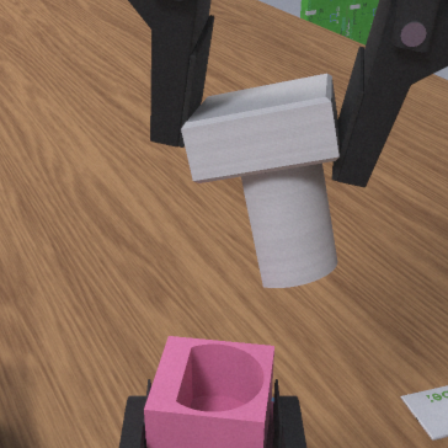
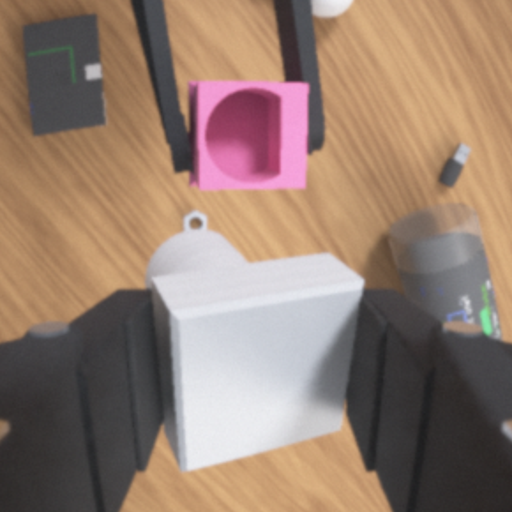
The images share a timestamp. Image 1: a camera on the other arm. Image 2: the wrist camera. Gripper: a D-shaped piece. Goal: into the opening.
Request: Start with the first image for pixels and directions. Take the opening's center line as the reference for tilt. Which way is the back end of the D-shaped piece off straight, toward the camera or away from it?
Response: Away from the camera, by 10°.

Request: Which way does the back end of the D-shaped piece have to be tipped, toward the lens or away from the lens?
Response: Toward the lens

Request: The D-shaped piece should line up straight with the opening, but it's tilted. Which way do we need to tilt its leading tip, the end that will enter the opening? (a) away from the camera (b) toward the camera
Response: a

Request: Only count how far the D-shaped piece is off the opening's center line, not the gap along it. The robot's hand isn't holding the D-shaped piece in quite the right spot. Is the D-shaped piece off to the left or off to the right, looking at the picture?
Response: It's off to the right.

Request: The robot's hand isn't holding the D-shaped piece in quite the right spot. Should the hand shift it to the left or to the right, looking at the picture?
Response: It should shift it to the left.

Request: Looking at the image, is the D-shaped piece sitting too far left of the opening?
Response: No

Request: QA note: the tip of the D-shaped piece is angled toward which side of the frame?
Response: Right

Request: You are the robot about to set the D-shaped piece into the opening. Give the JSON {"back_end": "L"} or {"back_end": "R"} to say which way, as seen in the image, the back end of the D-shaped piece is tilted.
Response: {"back_end": "L"}

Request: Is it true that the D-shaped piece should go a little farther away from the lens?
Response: No

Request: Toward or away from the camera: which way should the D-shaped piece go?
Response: Toward the camera

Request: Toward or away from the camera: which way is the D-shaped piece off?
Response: Away from the camera
